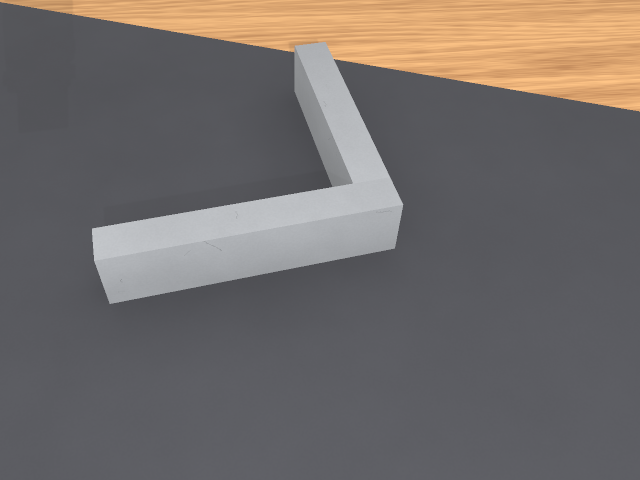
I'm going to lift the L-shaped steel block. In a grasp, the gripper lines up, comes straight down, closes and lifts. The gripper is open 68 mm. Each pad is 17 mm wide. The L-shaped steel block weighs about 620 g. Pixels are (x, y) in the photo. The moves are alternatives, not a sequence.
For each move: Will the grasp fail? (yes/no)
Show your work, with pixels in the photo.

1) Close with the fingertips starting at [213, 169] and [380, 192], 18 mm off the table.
Way in: a finger hits the L-shaped steel block at [386, 178].
Answer: yes

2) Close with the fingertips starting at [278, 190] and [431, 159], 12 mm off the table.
Way in: clear.
The fingers overlap it by 13 mm from their tips.
Width at the pads: 14 mm
Once gripped, the pads press on it head-on.
Weight: about 620 g
Center of mass: [294, 184], 27 mm horizontally from the middle of where it's gripped
The pads can hold that.
Answer: no
